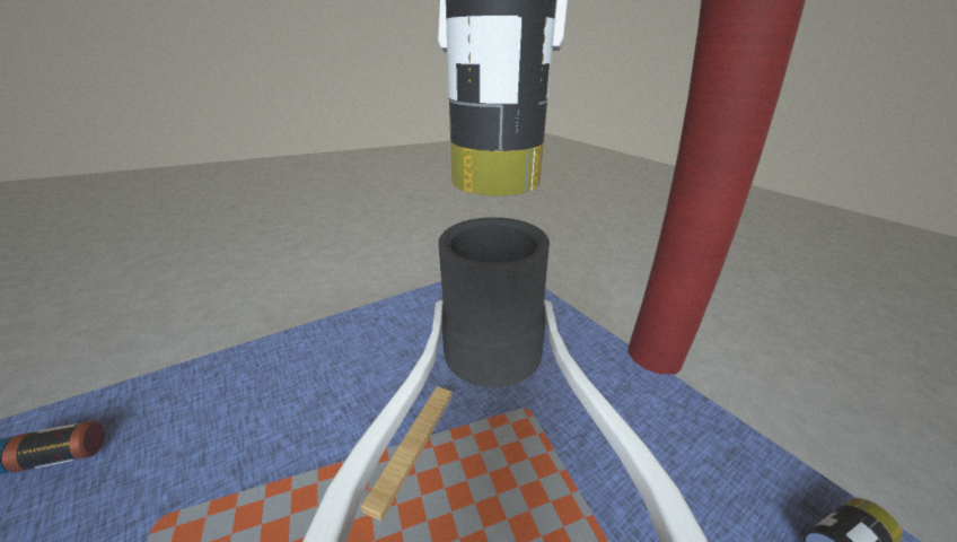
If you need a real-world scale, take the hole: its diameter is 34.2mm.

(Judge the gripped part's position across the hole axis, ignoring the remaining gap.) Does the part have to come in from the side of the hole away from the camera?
Yes
